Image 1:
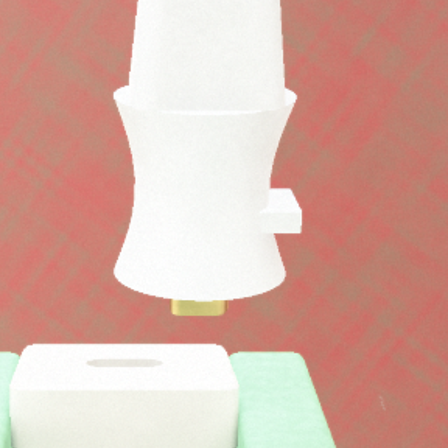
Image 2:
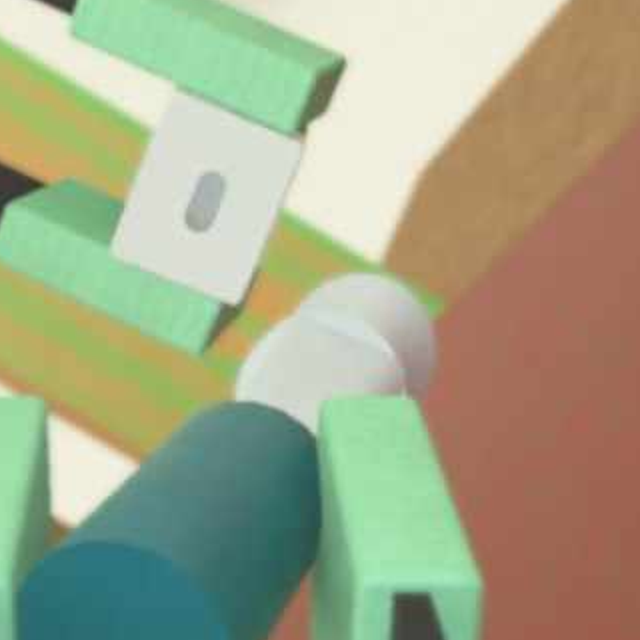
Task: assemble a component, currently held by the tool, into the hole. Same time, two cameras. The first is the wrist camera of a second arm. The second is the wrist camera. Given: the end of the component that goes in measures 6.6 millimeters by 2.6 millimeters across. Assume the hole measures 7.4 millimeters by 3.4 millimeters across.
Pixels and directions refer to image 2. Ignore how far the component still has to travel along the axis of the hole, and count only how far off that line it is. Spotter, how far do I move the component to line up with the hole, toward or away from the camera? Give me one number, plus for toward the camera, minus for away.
+14.2 mm
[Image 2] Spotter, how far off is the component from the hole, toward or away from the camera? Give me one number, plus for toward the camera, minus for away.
-14.2 mm
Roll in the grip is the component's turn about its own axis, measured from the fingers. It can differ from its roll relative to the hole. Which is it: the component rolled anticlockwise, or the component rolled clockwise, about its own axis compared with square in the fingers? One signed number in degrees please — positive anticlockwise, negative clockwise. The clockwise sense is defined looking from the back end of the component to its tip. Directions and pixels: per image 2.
-21.2
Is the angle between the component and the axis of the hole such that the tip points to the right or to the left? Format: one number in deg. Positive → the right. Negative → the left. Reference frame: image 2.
11.9
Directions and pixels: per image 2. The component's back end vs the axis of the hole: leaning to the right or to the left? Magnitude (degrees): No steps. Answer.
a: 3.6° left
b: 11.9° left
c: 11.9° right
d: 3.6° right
b
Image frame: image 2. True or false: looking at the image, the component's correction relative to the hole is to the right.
False
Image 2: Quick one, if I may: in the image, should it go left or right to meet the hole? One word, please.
left
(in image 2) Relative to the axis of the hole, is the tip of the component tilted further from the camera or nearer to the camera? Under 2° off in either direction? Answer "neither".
further
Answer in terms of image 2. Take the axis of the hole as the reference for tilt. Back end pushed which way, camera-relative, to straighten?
Away from the camera.
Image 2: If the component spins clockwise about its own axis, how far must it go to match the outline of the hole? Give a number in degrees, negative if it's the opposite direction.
0.9
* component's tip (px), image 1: (198, 311)
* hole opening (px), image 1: (124, 363)
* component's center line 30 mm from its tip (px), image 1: (206, 44)
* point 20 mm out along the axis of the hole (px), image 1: (124, 149)
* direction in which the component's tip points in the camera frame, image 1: [0.00, 0.91, 0.41]
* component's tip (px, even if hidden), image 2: (365, 346)
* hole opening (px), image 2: (205, 202)
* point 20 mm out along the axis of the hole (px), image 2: (187, 249)
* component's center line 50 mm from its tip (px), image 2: (253, 488)
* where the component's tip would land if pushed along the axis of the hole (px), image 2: (365, 345)
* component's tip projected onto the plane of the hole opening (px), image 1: (198, 314)
